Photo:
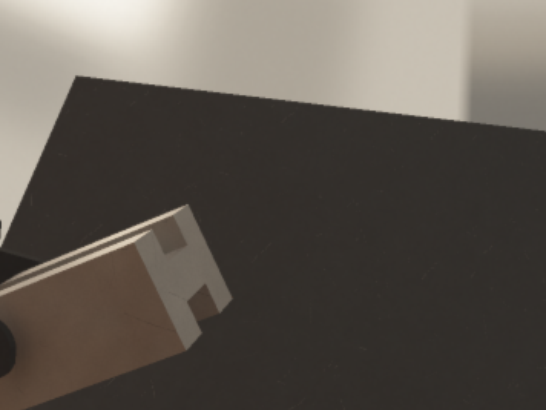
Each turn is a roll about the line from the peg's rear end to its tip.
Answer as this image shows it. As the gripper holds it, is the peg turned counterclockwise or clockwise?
Counterclockwise
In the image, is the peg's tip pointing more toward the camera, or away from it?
Toward
